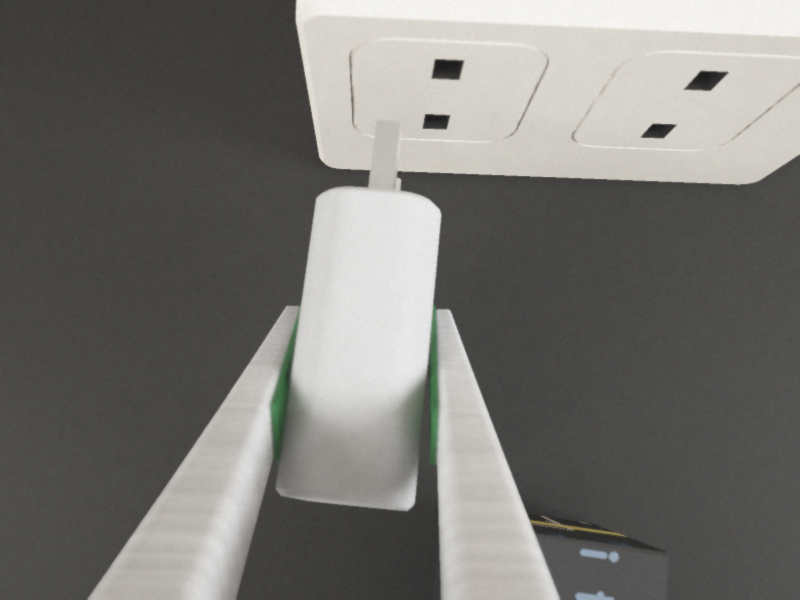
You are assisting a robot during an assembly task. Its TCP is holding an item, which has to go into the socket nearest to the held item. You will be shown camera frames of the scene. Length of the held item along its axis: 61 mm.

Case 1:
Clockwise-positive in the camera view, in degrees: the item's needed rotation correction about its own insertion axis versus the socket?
3.0°
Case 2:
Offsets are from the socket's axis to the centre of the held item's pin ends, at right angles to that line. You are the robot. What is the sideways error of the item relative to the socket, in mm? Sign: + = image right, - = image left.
-9.1 mm
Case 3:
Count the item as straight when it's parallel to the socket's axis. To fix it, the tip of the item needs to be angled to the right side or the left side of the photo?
It needs to be angled to the left side.
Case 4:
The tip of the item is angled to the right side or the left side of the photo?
It is angled to the right side.
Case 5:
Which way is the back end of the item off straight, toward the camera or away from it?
Toward the camera, by 5.8°.
